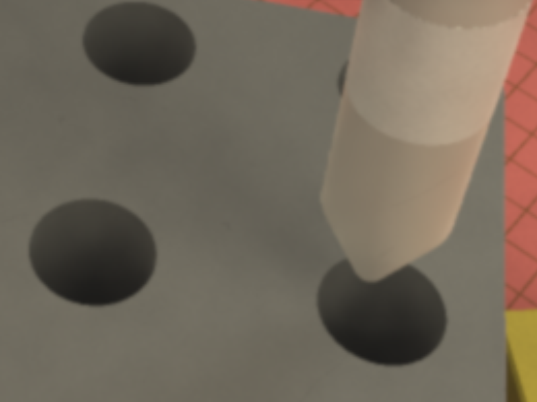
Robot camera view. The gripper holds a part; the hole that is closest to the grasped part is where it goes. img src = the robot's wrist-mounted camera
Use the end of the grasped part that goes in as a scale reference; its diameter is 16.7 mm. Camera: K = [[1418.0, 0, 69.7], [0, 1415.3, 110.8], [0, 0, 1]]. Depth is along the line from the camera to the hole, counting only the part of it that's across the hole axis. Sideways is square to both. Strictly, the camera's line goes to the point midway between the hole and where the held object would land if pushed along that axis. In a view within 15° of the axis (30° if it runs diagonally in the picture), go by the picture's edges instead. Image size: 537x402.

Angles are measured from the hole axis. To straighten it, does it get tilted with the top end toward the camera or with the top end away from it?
Top away

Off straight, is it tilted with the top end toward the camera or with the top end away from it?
Top toward

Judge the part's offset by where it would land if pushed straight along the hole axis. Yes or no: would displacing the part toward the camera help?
Yes

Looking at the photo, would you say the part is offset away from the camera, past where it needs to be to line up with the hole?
Yes

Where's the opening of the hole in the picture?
(381, 308)

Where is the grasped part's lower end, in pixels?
(369, 268)

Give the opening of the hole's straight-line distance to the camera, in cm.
19.9 cm

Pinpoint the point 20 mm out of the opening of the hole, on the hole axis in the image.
(419, 223)

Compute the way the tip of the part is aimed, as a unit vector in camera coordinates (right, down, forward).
[0.01, 0.64, 0.77]

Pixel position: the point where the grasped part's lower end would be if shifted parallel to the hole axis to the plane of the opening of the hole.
(360, 291)
